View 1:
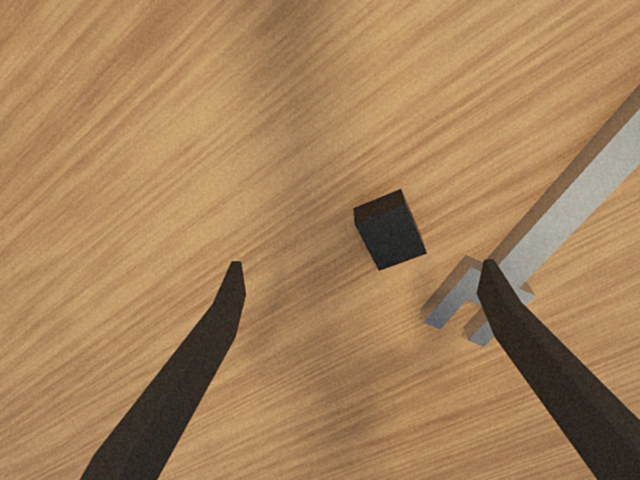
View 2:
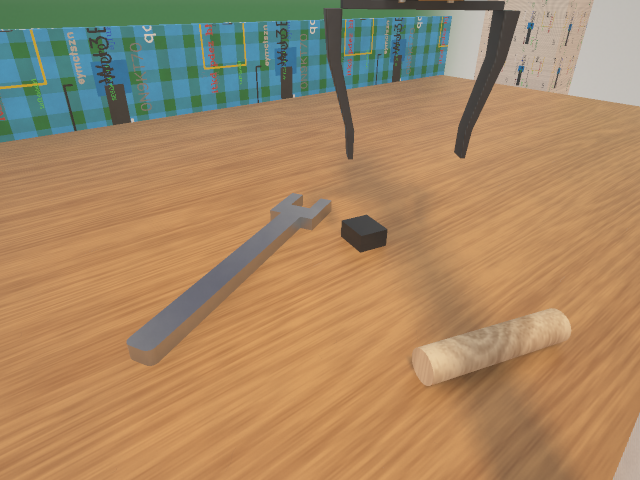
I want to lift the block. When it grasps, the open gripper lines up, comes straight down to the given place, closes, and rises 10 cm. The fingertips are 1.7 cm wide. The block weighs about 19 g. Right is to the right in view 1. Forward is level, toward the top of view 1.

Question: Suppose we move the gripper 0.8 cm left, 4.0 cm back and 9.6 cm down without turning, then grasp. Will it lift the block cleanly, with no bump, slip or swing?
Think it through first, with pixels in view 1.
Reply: Open fingertips: [262, 230] and [409, 229]
Their height above the table: 0.8 cm
Way in: a finger hits the block at [412, 251].
Answer: No.

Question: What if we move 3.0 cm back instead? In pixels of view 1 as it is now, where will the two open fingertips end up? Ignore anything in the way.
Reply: [250, 335] and [465, 334]

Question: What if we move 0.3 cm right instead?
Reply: [252, 278] and [488, 277]

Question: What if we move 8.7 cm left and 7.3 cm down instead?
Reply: [99, 188] and [270, 186]

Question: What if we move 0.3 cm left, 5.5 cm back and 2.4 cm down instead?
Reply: [256, 334] and [438, 334]

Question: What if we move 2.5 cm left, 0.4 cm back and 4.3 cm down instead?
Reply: [206, 227] and [398, 226]

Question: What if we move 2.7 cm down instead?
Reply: [254, 240] and [462, 238]
